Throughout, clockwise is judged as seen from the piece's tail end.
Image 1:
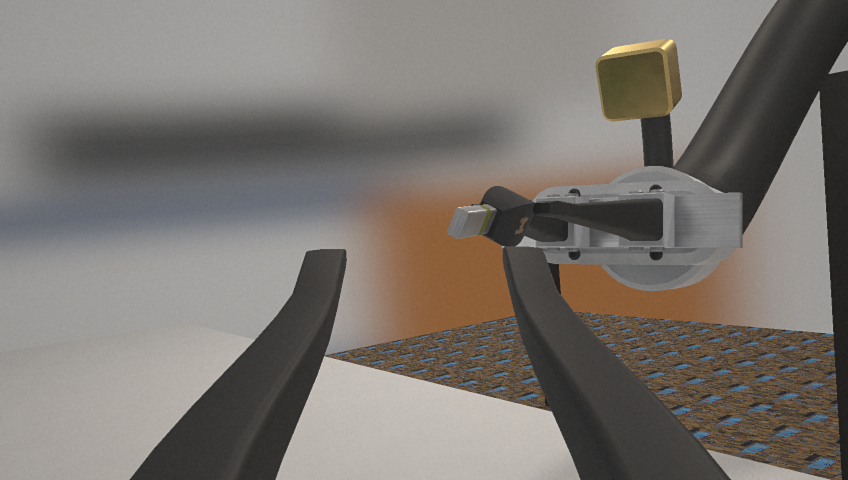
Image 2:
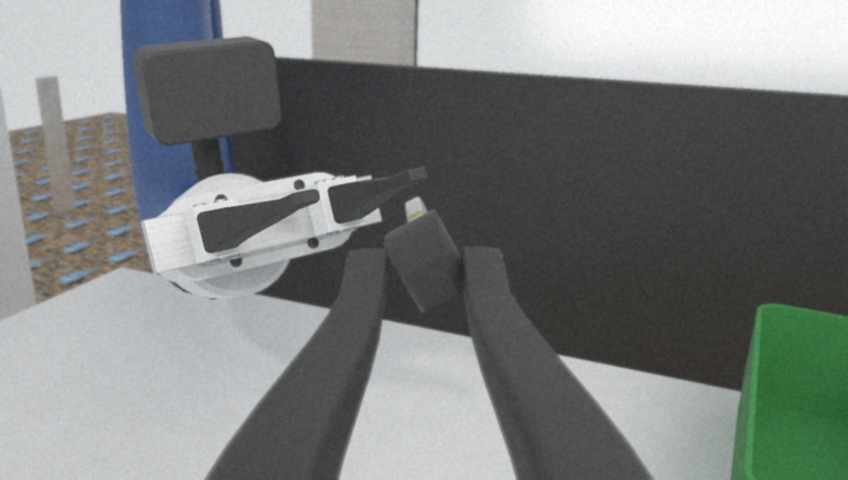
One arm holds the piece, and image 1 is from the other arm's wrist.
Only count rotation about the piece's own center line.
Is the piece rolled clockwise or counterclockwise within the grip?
counterclockwise

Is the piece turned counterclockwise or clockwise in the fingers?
counterclockwise
